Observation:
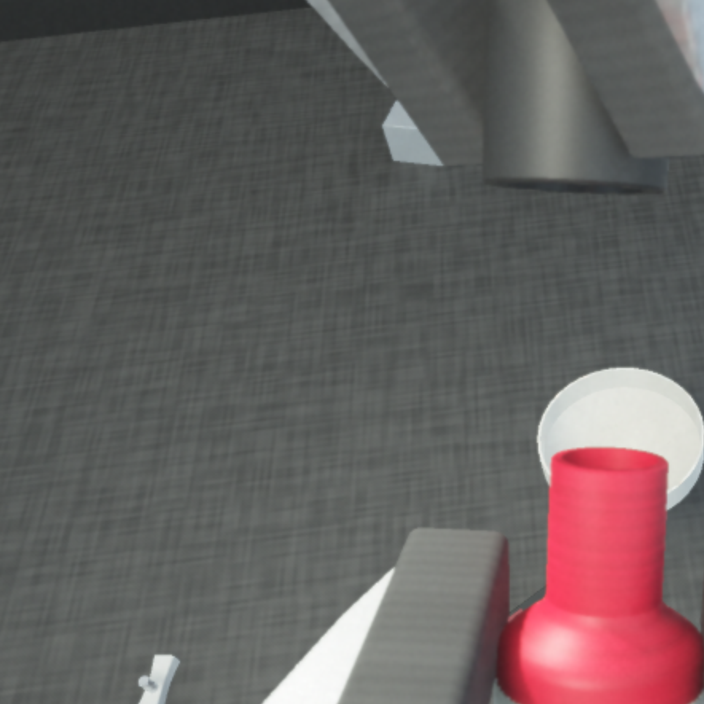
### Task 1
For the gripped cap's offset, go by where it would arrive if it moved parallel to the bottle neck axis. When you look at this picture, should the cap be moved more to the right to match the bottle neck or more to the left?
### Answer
right
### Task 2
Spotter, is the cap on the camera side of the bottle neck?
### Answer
No
